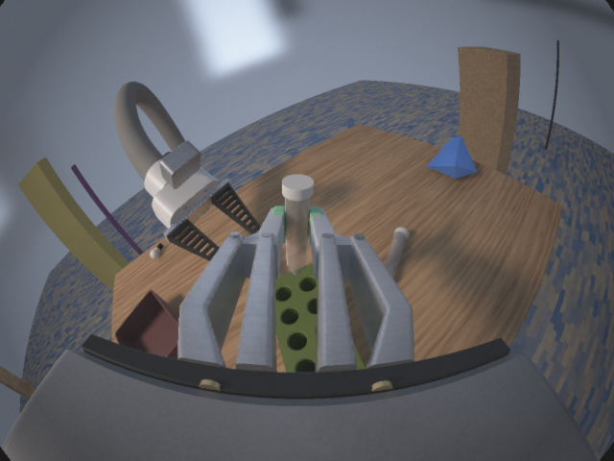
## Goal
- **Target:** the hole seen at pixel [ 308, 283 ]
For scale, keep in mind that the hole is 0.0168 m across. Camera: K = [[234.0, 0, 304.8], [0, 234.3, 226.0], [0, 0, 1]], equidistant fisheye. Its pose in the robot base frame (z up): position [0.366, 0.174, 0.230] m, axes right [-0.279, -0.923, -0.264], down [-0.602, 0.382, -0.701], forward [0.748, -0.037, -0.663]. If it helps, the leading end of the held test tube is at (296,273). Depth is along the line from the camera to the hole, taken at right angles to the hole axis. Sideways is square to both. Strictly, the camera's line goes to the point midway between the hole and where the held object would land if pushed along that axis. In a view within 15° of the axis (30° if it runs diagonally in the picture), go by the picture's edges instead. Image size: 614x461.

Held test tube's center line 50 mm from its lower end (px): (297,228)
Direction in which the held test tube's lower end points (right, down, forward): [-0.03, 0.76, 0.65]
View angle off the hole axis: 35 degrees
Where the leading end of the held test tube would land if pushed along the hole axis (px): (307,295)
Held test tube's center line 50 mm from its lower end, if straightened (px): (275,232)

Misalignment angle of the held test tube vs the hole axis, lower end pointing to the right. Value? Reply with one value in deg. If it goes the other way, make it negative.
-17

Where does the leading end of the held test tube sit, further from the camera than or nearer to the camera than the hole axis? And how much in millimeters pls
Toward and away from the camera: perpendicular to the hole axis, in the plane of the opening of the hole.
Nearer, 12.1 mm

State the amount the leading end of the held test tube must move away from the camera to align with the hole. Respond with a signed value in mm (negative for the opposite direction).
12.1

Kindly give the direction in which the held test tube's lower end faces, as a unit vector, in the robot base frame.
[0.04, 0.30, -0.95]

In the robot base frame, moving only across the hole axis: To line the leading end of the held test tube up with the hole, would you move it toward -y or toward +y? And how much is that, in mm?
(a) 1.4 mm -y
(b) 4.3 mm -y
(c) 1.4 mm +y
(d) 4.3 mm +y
b

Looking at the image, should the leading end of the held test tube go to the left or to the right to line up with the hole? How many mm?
Right, 5.5 mm

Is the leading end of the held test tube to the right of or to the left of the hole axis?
Left

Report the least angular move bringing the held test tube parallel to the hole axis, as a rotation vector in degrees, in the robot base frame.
[-17, 2, 0]
